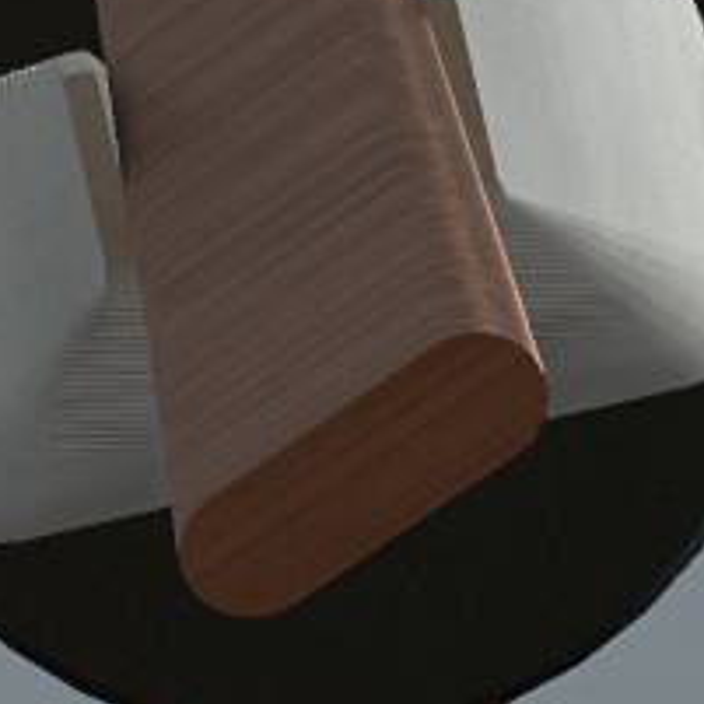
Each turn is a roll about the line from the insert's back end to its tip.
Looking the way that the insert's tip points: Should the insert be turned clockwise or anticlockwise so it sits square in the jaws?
anticlockwise
